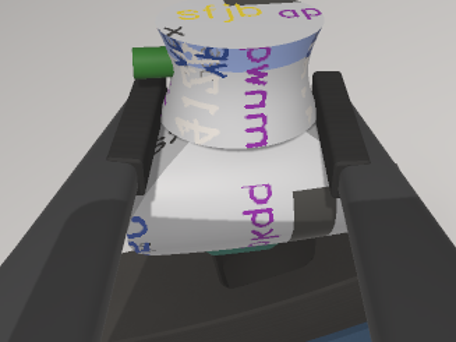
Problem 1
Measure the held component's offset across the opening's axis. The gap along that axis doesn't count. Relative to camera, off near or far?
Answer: Near
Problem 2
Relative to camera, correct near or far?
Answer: Far
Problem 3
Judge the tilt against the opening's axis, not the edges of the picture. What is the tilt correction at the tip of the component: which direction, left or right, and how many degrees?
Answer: Right, 21°
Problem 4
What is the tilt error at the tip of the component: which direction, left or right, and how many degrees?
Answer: Left, 21°
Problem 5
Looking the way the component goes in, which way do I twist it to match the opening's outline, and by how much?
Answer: Clockwise, 7°
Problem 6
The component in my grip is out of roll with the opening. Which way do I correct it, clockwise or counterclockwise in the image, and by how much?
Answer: Clockwise, by 7°.
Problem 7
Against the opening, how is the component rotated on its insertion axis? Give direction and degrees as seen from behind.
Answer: Anticlockwise 7°
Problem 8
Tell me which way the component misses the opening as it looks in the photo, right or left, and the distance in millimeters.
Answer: Left, 4.4 millimeters
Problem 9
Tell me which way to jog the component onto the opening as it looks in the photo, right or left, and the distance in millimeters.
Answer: Right, 4.4 millimeters
